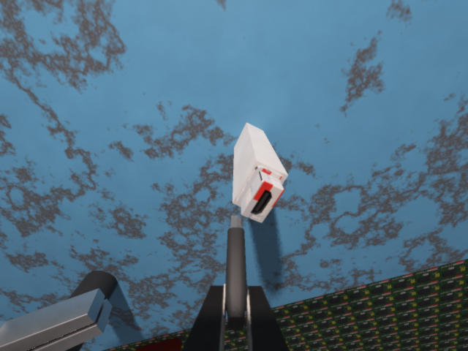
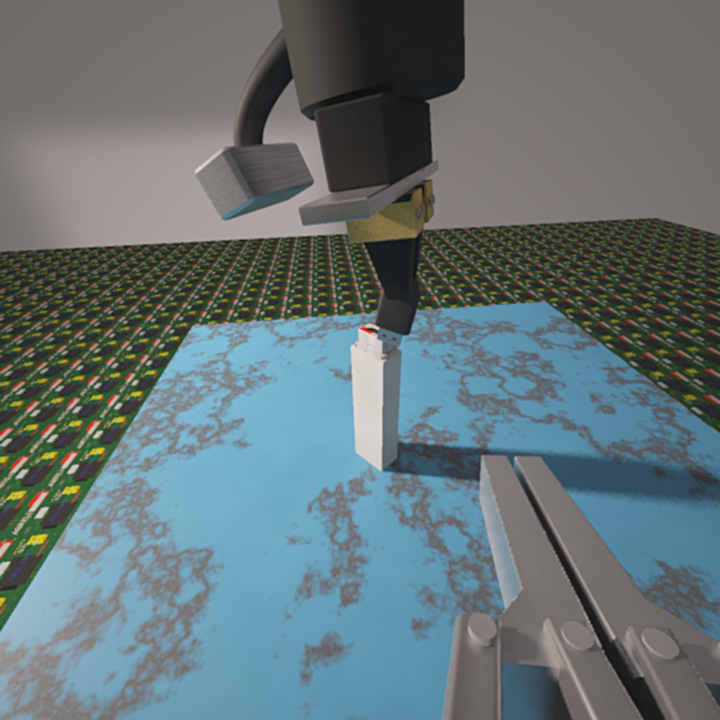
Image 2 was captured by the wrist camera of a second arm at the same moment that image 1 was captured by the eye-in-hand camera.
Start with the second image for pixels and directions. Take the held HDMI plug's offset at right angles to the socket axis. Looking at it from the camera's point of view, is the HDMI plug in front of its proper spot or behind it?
front
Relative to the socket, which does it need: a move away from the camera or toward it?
away
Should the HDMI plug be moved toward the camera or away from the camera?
away from the camera
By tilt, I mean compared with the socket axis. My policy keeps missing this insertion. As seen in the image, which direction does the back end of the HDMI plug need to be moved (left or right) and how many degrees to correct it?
Left, 11 degrees
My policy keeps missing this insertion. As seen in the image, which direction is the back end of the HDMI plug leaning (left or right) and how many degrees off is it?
Right, 11 degrees
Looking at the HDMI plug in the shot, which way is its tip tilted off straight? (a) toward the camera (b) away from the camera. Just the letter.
b
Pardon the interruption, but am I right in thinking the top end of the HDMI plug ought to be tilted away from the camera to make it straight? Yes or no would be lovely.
Yes
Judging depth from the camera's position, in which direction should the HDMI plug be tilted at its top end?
Away from the camera's position
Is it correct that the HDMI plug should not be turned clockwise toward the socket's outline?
No
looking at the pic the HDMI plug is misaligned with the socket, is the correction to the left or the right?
to the left
